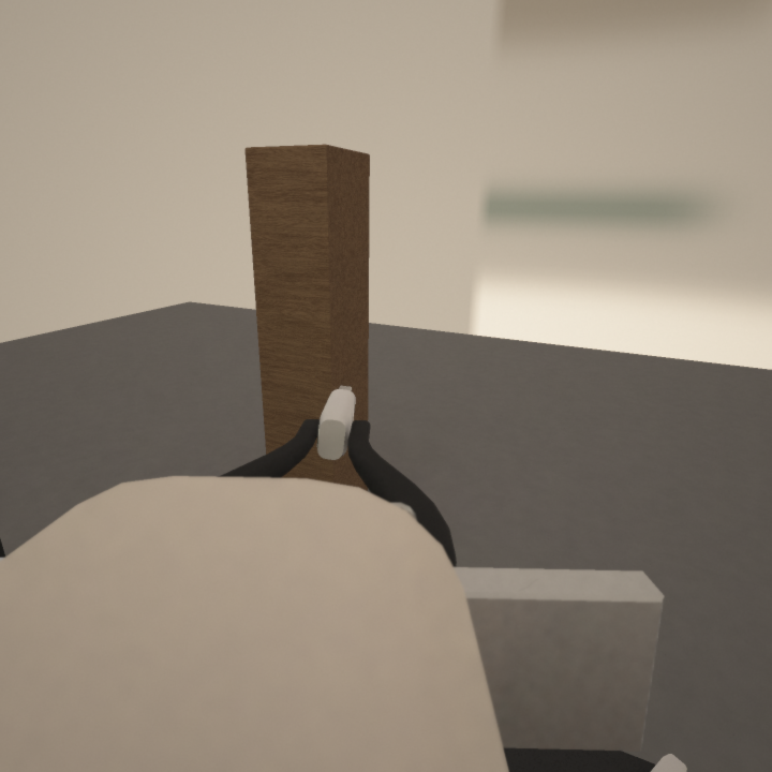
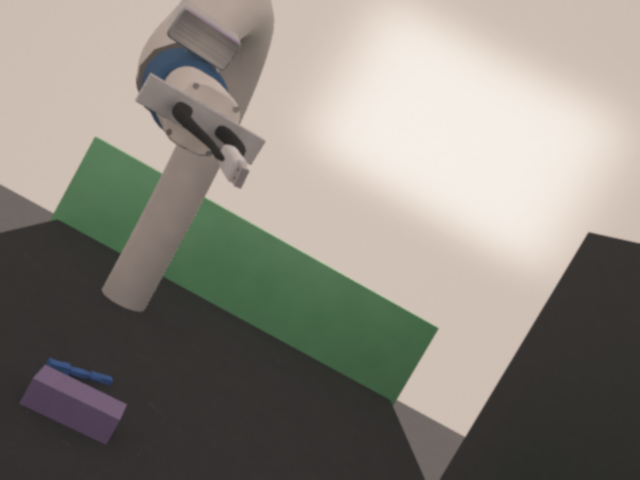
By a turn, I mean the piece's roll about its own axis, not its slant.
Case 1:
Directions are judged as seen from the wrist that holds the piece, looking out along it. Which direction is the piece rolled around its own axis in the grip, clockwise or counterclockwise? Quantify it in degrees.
clockwise, 7°
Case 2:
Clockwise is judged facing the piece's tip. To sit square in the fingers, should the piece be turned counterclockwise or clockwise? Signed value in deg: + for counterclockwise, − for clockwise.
-7
